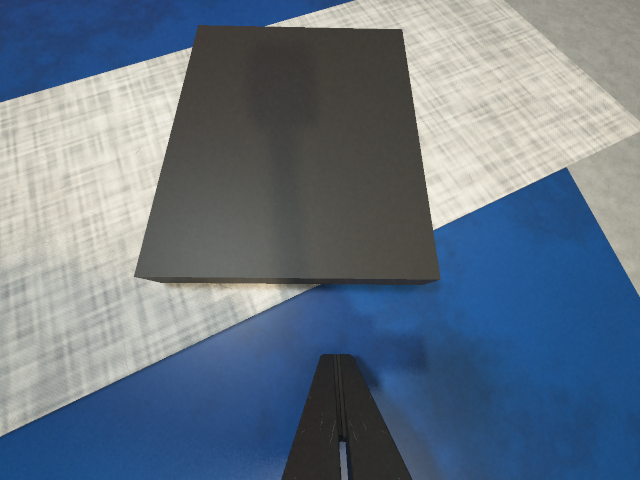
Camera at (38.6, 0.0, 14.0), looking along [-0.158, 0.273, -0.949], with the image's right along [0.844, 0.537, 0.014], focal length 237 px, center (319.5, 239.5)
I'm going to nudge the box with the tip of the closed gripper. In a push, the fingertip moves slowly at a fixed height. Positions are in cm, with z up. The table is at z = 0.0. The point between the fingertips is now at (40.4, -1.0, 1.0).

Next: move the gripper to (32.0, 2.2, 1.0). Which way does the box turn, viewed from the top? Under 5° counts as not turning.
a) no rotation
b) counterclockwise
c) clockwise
c

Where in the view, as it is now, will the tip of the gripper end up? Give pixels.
(241, 221)

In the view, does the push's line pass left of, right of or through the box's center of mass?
Left of it
